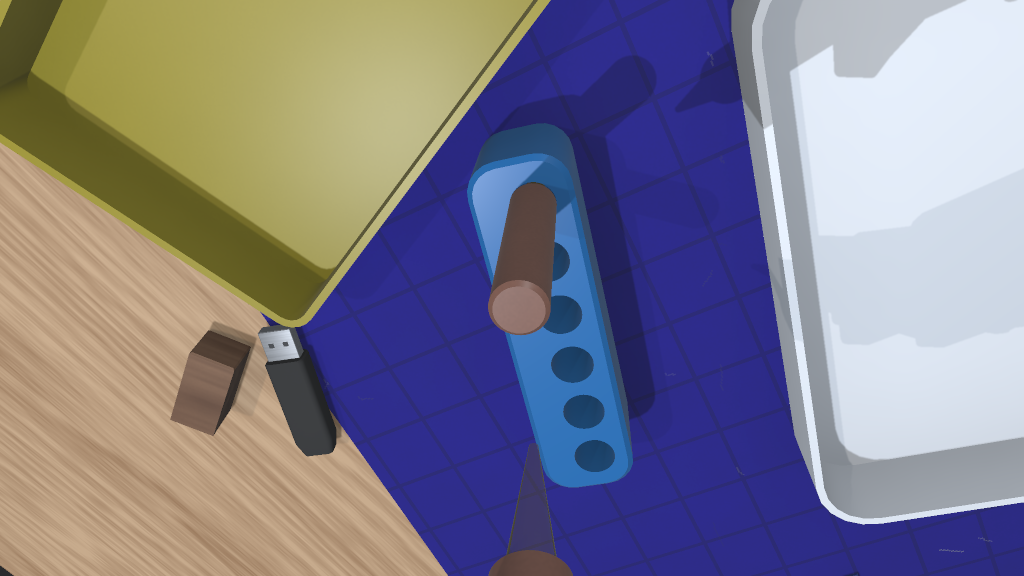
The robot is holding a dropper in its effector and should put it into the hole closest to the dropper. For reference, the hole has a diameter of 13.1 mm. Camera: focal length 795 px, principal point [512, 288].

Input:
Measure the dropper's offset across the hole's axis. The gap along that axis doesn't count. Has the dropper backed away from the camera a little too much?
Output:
No
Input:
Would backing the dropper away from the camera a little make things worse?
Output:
No
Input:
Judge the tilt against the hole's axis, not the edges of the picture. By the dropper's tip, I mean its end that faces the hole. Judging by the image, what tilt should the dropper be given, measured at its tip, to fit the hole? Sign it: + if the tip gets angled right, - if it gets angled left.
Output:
2.1°
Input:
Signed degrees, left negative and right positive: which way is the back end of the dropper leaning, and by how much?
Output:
+2.1°
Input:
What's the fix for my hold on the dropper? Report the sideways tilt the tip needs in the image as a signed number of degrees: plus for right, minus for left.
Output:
2.1°
